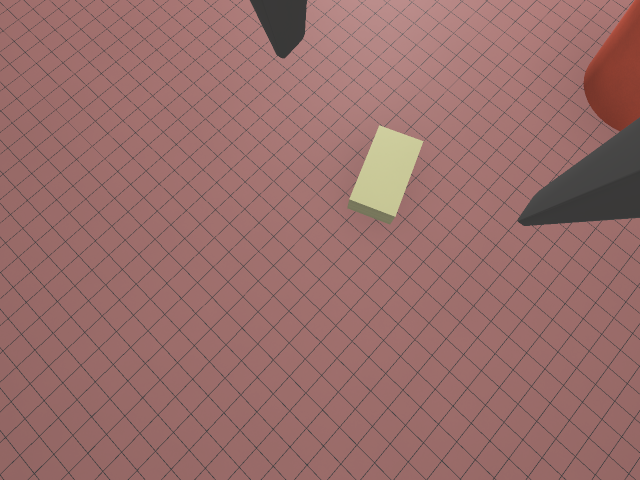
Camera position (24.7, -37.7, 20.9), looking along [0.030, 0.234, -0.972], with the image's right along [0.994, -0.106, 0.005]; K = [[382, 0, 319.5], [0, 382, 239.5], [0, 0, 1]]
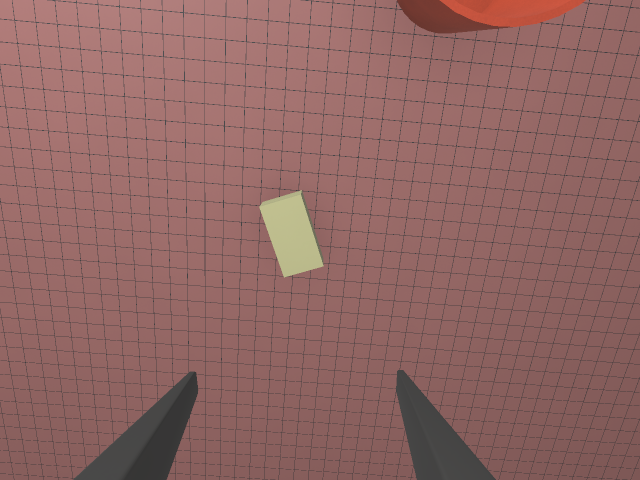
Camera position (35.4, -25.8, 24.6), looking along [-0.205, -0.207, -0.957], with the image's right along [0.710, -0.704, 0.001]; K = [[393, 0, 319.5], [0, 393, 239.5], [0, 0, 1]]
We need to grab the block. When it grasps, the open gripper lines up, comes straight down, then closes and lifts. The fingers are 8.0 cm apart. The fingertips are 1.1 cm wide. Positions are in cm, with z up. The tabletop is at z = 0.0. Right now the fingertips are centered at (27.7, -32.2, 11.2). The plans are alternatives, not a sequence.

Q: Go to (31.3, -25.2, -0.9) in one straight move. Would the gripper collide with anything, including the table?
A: Yes.

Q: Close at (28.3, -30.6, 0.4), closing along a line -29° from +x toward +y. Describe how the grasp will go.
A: It's held firmly, and lifts cleanly.

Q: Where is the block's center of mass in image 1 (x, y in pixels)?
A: (384, 175)

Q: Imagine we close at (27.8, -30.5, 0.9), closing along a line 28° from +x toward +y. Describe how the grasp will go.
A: A finger hits the block on the way in.

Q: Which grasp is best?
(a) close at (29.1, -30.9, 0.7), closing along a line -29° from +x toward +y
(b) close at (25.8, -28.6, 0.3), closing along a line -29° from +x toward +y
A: (a)
